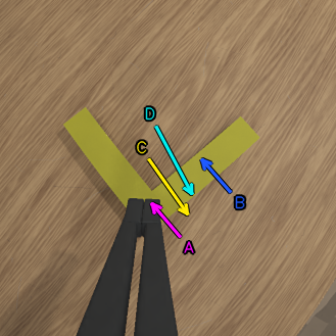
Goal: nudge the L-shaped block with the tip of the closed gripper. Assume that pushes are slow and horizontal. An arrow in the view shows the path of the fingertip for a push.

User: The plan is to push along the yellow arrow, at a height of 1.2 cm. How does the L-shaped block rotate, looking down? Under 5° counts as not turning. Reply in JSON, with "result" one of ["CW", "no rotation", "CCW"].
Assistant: {"result": "no rotation"}
